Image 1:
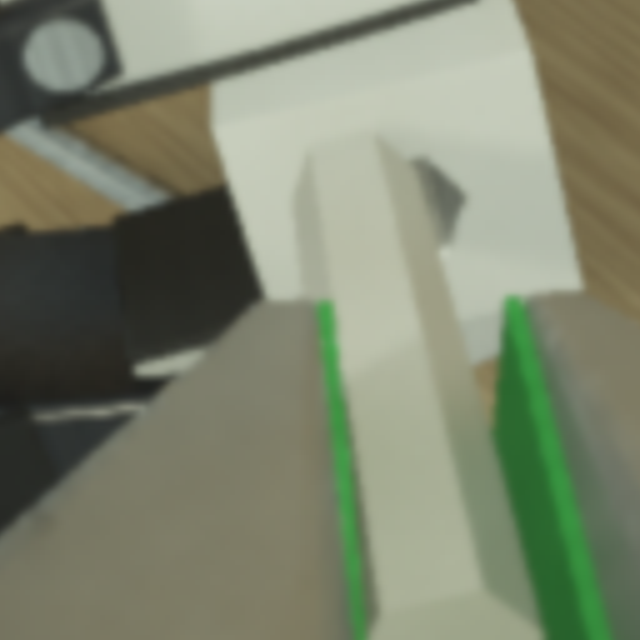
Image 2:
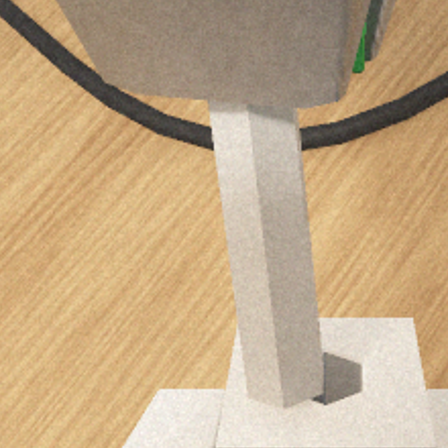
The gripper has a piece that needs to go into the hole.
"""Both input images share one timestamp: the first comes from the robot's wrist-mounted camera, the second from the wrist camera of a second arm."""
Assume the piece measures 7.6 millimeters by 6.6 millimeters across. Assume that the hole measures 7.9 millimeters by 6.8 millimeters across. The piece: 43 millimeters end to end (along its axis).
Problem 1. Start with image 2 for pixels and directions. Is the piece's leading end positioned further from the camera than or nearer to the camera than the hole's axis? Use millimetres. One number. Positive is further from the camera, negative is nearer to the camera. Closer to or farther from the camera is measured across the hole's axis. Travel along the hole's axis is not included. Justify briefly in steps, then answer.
Image 2: leading end at (286, 382), hole at (325, 374)
Image 1: leading end at (353, 184), hole at (404, 213)
Let g be the gap along the axis, d the offset away from image 2's camera, and s the offset to the right in image 2
s ≈ -3.5 mm
In image 2 it looks -0.7 mm out along the axis: 0.8 g + 0.6 d + 0.02 s = -0.7
In image 1 it looks -2.7 mm across the axis (right is positive): 0.99 d + 0.1 s = -2.7
Solving: g = 1.0 mm, d = -2.4 mm
So: -2.4

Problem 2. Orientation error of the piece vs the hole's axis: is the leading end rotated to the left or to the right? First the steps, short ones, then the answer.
Leading end at (286, 382)
20 mm back along its center line: (262, 172)
If it were straight, that would be at (282, 175)
The difference has a component of 21.2 px to the left
At about 12.31 px/mm, that's 21.2 / 12.31 = 1.7 mm
Its tail end leans asin(1.7 / 20) = 5° that way, so its leading end points to the right
So: right

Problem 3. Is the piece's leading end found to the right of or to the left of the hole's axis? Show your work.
Leading end at (286, 382), hole at (325, 374)
Gap along the axis ≈ 0.9 mm
Pushed straight in, it lands at (286, 391)
Its miss has a component of 39.0 px to the left
Scale that way ≈ 11.02 px/mm
Offset = 39.0 / 11.02 = 3.5 mm
So: left

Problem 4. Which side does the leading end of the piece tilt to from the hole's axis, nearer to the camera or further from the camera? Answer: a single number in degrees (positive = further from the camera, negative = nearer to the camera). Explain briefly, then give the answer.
Leading end at (286, 382)
20 mm back along its center line: (262, 172)
If it were straight, that would be at (282, 175)
The difference has a component of 4.2 px further from the camera
At about 4.84 px/mm, that's 4.2 / 4.84 = 0.9 mm
Its tail end leans asin(0.9 / 20) = 3° that way, so its leading end points nearer to the camera
So: -3

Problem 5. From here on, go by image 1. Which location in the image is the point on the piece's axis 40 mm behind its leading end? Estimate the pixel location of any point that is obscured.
(440, 620)

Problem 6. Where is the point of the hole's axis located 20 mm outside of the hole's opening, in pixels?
(439, 418)

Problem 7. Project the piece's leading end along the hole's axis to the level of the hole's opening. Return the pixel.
(352, 176)

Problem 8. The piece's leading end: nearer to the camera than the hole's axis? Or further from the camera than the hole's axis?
nearer
